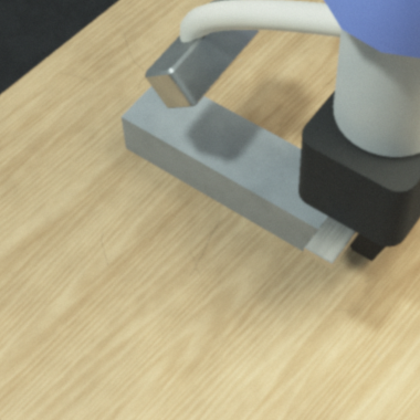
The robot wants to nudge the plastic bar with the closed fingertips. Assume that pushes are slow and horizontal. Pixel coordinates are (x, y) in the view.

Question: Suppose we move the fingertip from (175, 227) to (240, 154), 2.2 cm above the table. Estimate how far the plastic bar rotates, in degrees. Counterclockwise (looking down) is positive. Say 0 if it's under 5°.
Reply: 0
